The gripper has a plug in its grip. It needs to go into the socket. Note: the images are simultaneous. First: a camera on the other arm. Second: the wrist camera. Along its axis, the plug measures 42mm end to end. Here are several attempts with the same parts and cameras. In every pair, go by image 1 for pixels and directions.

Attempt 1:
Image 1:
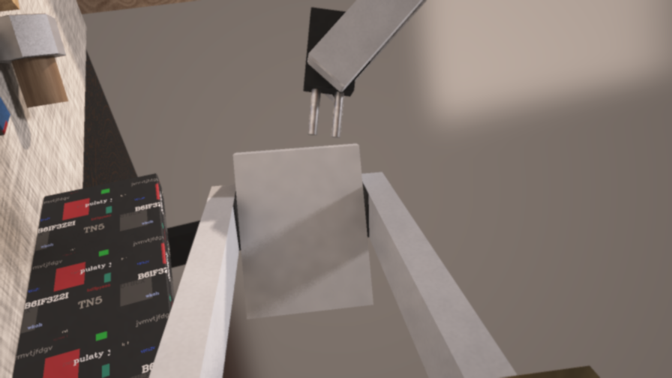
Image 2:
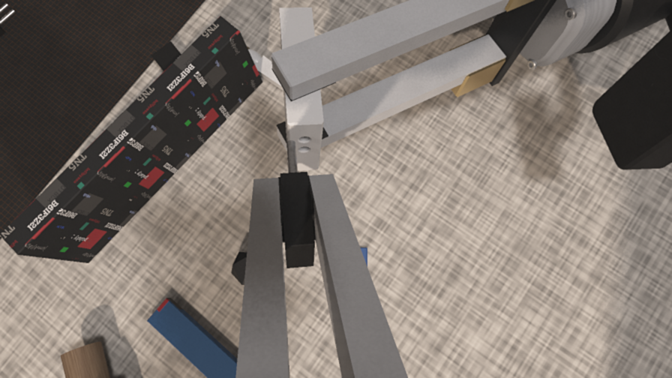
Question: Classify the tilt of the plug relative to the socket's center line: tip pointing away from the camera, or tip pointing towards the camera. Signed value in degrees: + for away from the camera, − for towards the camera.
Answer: -0.4
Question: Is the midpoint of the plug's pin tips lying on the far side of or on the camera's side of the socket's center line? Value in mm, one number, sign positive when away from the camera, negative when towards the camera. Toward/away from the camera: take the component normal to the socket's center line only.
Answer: +5.7
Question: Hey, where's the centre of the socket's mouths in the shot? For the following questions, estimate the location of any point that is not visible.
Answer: [309, 149]
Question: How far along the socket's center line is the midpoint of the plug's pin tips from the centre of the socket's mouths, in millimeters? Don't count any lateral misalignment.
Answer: 4.7 mm

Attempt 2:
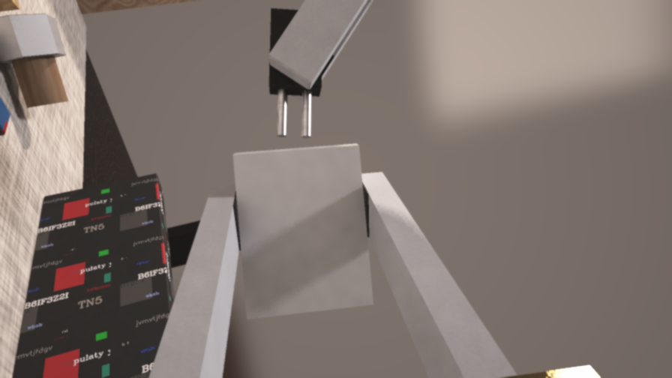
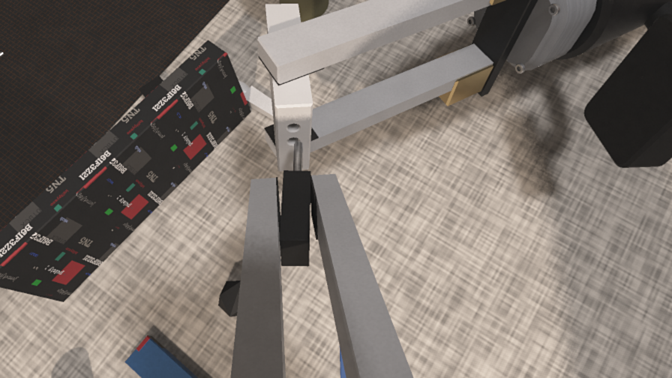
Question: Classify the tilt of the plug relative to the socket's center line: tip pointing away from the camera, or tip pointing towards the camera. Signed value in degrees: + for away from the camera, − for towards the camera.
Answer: -7.5
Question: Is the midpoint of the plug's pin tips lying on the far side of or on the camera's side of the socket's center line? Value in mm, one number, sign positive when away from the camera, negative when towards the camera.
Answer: -1.7
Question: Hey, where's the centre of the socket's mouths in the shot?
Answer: [309, 149]
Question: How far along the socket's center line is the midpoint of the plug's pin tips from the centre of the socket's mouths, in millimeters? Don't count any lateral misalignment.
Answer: 4.4 mm

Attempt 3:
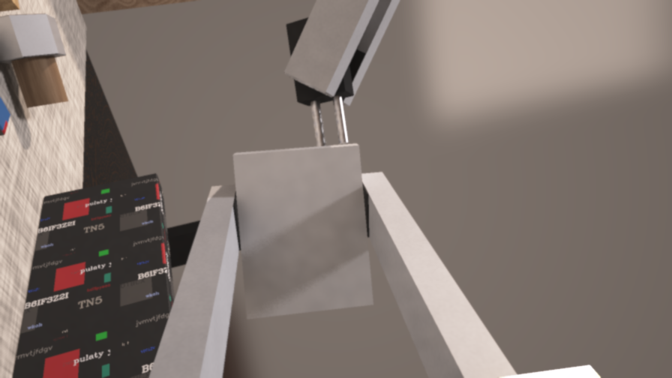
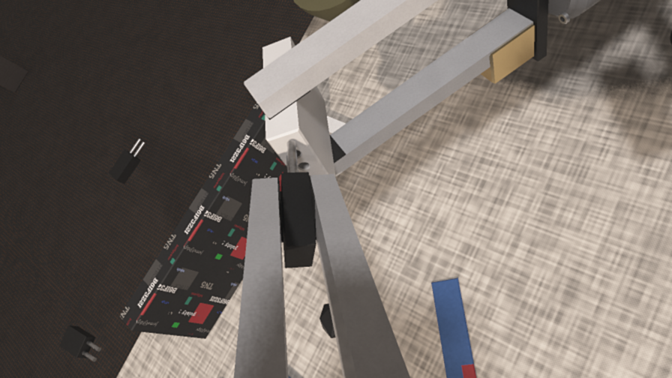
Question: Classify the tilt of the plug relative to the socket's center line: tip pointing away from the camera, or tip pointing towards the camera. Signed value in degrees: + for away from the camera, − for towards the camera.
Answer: -0.6
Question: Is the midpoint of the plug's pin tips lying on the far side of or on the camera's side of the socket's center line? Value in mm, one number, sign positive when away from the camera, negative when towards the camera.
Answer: +0.7
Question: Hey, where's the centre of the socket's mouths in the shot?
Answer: [309, 149]
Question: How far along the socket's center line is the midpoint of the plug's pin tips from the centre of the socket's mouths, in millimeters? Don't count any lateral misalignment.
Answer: 0.7 mm

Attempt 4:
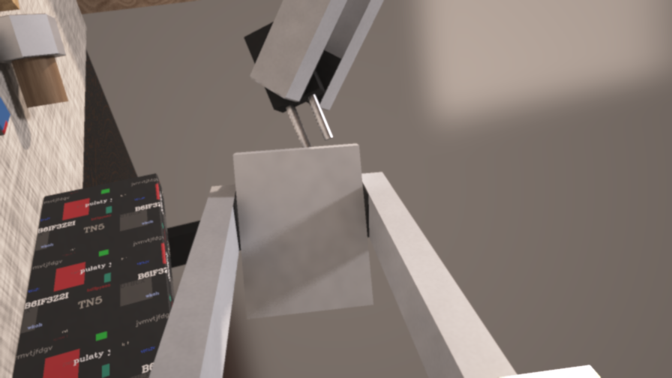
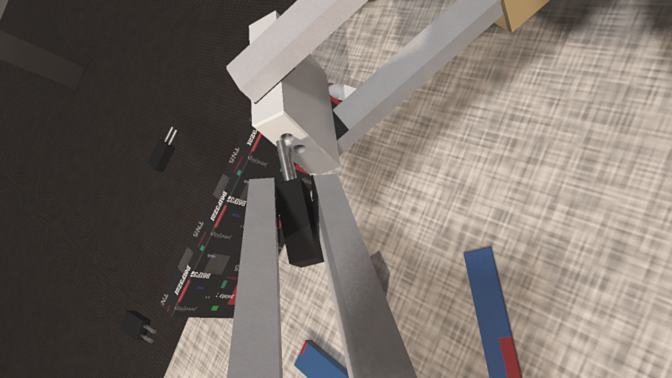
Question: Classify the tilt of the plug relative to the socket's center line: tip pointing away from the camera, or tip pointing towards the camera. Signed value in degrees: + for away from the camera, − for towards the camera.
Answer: -1.1
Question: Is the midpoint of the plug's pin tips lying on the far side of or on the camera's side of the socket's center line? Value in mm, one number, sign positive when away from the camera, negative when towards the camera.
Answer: +2.3
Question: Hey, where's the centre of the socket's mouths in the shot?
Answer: [309, 149]
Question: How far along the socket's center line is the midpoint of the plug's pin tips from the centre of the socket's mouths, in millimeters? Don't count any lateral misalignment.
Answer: 1.8 mm

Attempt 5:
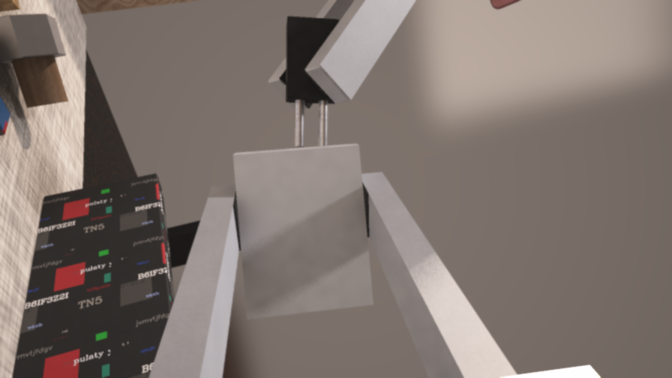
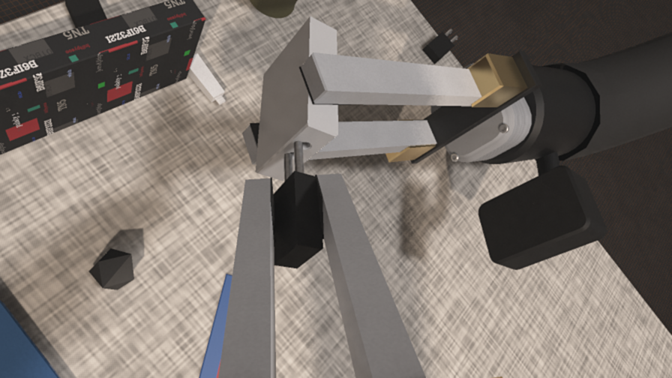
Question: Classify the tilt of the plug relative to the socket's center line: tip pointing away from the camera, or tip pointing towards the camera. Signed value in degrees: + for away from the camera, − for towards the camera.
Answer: +1.1
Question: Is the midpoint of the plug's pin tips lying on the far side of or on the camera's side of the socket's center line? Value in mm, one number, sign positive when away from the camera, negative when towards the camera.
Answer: +3.3
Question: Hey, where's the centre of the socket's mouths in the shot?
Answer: [309, 149]
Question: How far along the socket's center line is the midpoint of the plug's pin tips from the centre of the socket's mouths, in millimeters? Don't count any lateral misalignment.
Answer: 1.1 mm

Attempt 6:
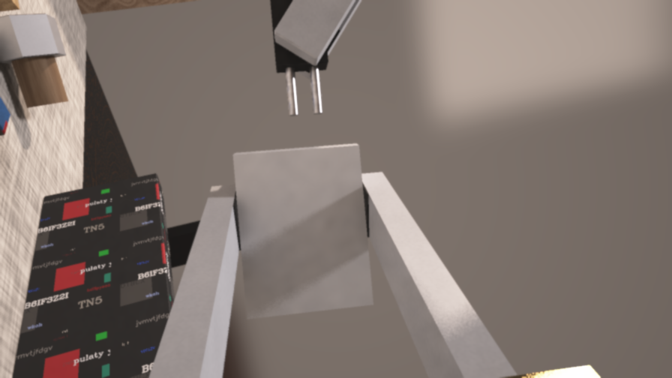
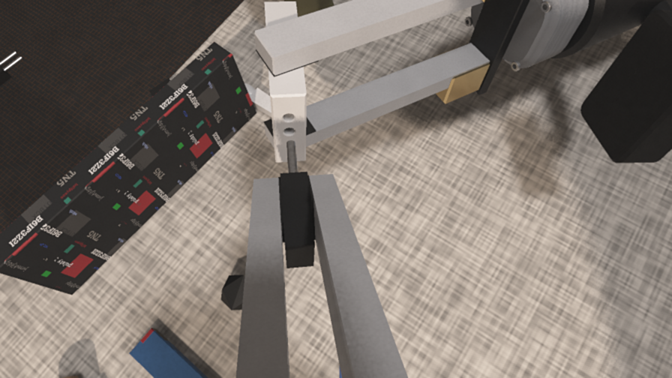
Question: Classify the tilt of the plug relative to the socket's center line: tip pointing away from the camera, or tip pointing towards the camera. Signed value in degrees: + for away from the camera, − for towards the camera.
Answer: 0.0
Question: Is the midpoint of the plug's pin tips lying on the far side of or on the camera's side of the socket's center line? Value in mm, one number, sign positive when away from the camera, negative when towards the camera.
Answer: 0.0
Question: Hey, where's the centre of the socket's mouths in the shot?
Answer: [309, 149]
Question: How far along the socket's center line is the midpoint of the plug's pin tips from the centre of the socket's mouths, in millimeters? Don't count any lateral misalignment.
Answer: 11.6 mm
